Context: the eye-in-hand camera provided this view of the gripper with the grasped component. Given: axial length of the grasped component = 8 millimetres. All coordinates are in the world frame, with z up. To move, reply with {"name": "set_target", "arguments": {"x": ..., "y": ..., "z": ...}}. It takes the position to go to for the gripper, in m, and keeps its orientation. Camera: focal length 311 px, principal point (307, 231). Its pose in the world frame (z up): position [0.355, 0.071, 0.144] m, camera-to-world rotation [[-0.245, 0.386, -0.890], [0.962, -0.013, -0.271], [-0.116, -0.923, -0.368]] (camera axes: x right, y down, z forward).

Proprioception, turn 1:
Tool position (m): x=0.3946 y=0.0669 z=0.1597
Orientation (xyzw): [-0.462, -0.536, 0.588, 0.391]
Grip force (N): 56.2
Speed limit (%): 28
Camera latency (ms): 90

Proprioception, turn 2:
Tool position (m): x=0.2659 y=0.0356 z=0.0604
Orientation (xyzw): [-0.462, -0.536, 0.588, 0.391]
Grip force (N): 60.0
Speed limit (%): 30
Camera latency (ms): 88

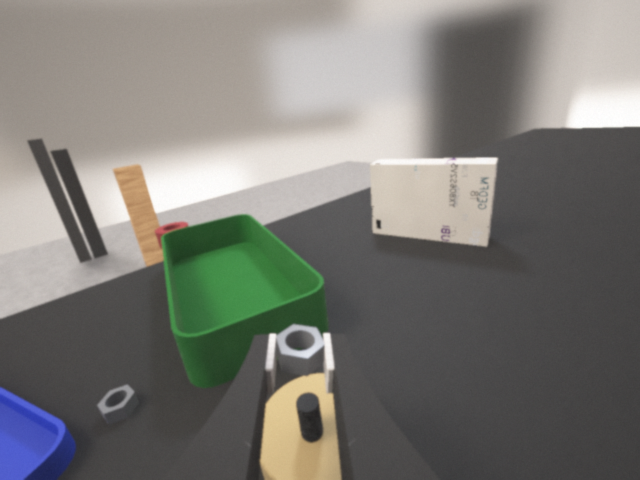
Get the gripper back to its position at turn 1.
{"name": "set_target", "arguments": {"x": 0.3946, "y": 0.0669, "z": 0.1597}}
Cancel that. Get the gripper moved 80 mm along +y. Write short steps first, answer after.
Now at x=0.2659 y=0.0356 z=0.0604
Move by x=0.0000 y=0.0800 z=0.0000
x: 0.2659 + 0.0000 = 0.2659
y: 0.0356 + 0.0800 = 0.1156
z: 0.0604 + 0.0000 = 0.0604
Final answer: {"name": "set_target", "arguments": {"x": 0.2659, "y": 0.1156, "z": 0.0604}}
